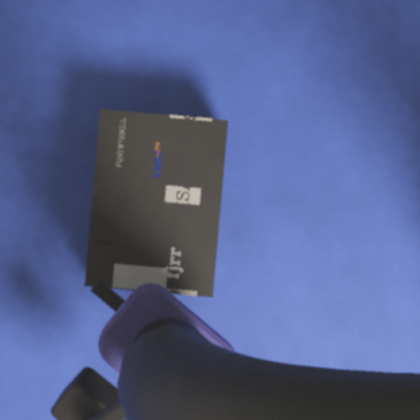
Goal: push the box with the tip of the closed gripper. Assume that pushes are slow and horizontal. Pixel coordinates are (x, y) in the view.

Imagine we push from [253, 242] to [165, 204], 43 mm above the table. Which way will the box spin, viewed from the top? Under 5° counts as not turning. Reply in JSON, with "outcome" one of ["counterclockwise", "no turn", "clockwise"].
{"outcome": "no turn"}

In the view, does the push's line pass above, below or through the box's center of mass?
Through it

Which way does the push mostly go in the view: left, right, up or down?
left
